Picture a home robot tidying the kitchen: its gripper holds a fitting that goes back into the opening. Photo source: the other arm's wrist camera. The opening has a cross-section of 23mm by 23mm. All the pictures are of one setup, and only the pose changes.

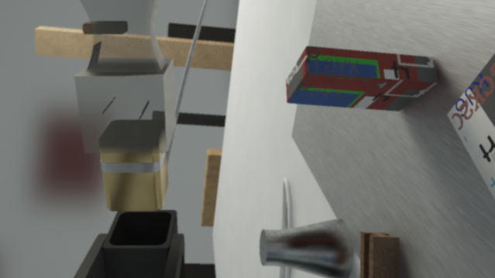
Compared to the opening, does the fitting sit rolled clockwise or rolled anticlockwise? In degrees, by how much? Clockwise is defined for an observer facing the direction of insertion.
0°
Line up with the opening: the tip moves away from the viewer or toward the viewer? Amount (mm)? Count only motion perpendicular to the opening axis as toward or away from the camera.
0 mm
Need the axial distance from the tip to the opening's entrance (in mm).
15 mm

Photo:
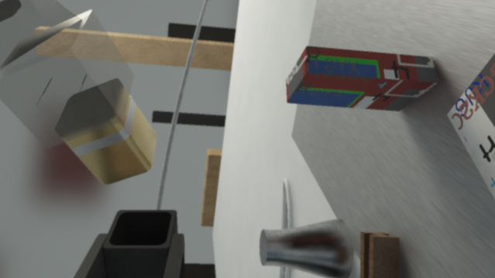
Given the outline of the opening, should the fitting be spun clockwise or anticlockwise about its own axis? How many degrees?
anticlockwise, 1°
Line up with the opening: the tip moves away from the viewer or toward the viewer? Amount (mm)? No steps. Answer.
toward, 1 mm
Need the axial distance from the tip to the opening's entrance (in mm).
32 mm
